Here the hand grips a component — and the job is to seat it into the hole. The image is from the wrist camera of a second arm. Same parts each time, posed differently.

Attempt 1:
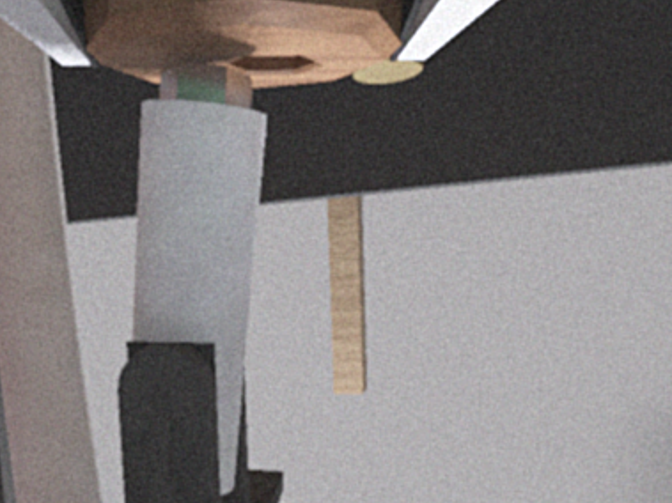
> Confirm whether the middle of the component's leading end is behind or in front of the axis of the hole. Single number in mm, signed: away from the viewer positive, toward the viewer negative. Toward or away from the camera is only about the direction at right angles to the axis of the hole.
-8.5
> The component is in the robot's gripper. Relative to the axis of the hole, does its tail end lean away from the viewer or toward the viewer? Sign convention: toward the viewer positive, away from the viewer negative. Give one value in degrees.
0.8
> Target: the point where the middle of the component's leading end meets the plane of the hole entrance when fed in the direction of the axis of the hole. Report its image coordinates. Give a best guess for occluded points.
(206, 55)
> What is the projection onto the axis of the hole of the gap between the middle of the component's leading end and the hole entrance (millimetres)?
2.5

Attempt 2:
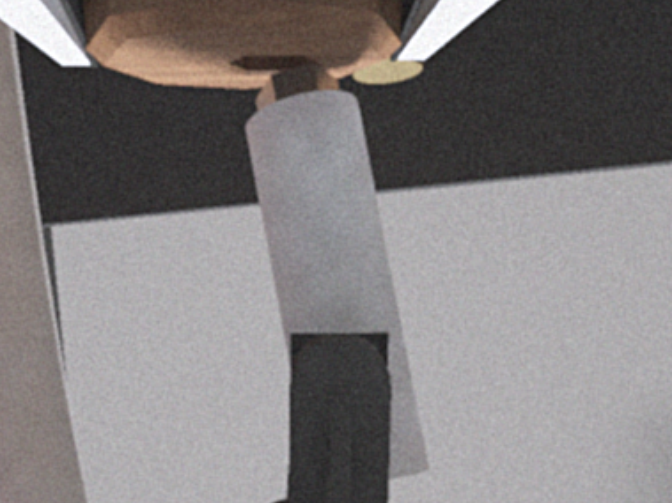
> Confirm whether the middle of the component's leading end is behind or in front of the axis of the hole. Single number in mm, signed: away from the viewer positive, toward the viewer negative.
3.7
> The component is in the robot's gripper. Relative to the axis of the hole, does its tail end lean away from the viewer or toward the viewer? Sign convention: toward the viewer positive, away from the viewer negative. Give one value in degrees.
19.6
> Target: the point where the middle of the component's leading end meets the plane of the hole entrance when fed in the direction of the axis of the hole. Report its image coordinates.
(295, 70)
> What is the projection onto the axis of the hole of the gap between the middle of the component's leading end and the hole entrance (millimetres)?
2.8

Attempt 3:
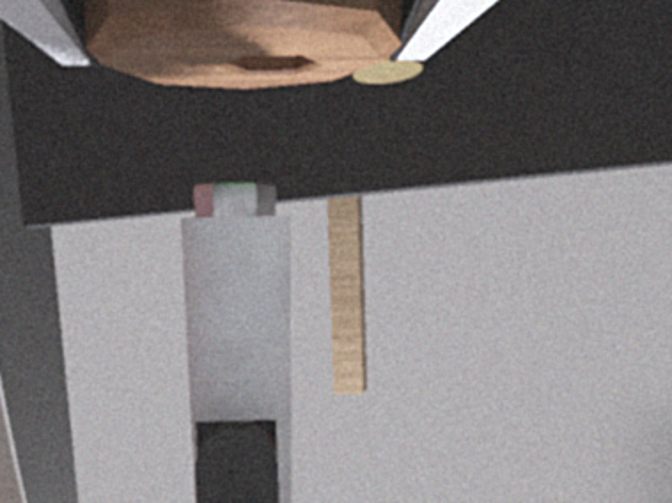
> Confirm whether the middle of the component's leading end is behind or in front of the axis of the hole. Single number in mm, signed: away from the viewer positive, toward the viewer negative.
0.2
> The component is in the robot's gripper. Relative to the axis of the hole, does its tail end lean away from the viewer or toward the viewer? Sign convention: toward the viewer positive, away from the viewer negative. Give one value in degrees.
0.0
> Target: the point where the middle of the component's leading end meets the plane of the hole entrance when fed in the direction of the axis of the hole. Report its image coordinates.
(231, 67)
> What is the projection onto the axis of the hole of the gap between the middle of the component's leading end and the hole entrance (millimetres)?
19.1

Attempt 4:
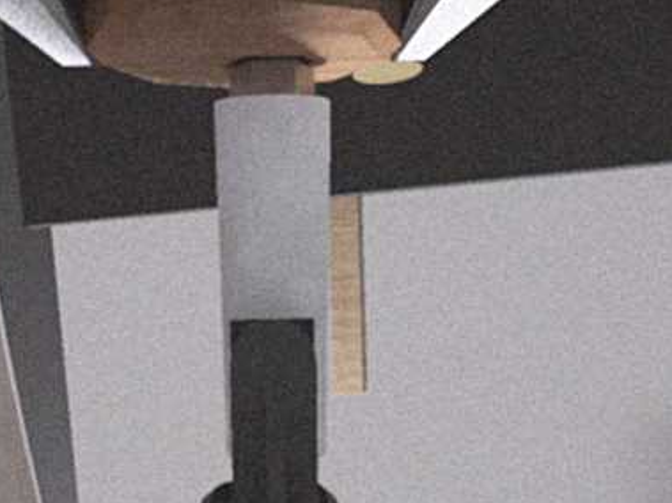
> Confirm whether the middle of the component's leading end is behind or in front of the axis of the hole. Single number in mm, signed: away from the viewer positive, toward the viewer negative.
0.0
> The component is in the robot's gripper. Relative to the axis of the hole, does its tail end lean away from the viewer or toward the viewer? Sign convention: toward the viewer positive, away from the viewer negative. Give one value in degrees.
0.0
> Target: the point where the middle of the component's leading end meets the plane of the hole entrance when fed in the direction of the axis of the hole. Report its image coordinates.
(271, 66)
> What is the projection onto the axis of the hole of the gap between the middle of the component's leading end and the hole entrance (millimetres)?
0.1

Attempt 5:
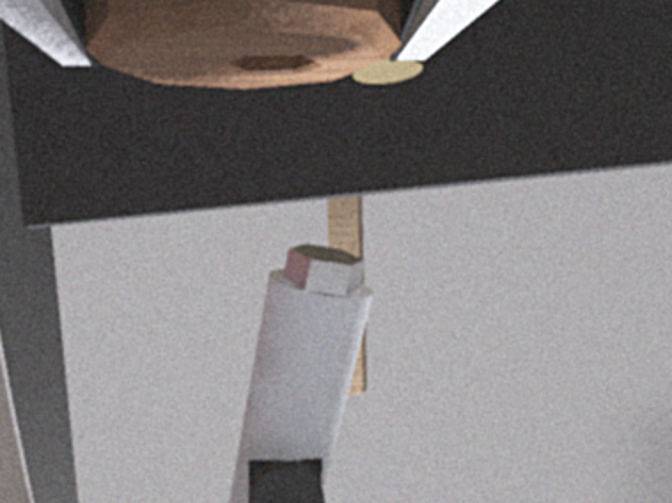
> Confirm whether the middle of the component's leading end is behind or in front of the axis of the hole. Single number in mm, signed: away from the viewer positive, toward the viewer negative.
0.9
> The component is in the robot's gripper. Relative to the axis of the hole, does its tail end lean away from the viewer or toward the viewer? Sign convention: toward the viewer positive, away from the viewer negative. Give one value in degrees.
-9.7
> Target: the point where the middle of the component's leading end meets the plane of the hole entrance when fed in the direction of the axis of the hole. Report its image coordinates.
(329, 65)
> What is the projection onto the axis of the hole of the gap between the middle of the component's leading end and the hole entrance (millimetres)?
31.7

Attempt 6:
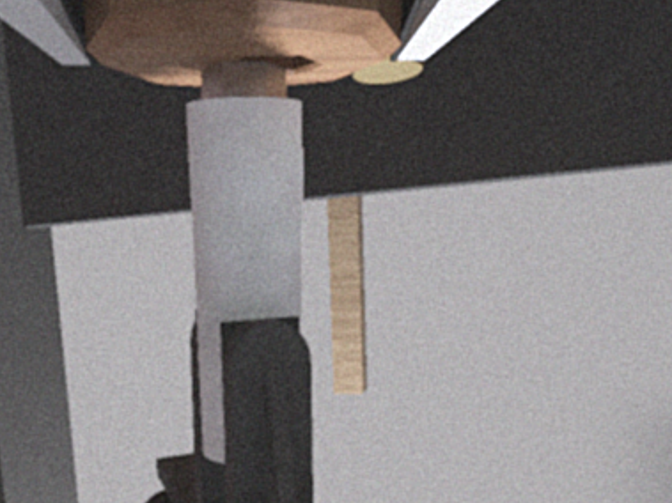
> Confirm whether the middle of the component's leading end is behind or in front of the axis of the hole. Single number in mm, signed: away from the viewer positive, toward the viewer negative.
0.1
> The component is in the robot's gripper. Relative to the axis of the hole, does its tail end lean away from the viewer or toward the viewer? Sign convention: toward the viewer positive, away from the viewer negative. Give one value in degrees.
-1.0
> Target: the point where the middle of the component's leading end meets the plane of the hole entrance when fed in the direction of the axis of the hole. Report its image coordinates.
(243, 66)
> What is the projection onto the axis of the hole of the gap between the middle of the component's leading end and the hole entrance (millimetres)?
0.3

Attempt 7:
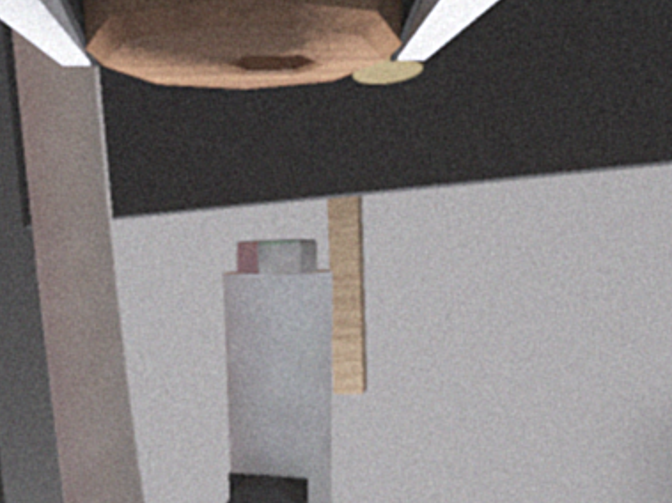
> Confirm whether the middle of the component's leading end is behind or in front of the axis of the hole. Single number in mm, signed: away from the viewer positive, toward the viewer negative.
-1.9
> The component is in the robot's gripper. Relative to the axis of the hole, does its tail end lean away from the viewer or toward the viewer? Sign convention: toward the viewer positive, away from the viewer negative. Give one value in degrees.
1.1
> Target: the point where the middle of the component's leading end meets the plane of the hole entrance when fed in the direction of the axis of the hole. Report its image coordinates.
(275, 63)
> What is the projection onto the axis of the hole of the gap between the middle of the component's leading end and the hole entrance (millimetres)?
29.0

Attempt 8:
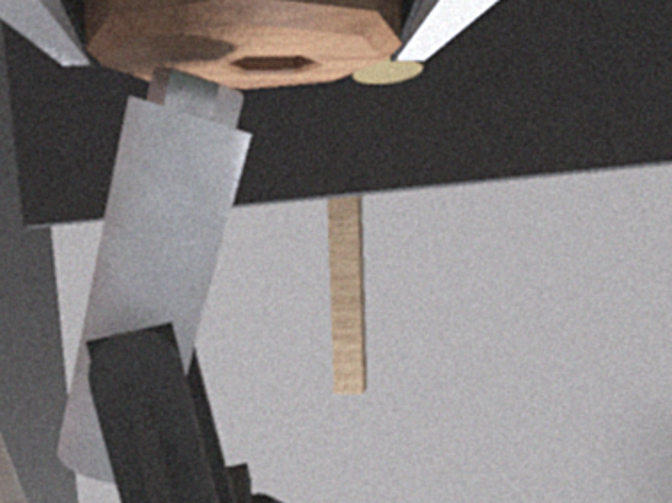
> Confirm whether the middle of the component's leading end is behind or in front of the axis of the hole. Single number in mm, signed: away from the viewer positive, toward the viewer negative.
-9.4
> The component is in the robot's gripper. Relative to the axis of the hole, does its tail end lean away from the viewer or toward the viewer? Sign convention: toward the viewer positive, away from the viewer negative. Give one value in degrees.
-5.0
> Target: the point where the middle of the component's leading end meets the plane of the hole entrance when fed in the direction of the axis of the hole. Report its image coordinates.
(198, 54)
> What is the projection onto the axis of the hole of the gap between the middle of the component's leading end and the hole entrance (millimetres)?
3.6
